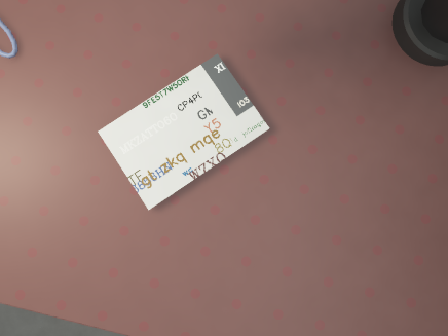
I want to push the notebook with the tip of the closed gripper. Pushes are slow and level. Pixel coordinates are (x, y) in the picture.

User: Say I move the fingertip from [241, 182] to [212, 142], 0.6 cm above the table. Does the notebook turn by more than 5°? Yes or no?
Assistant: Yes

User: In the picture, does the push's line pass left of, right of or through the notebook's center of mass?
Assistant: Right of it

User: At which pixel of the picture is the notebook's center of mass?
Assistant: [183, 130]

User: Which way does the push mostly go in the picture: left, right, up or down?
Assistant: up
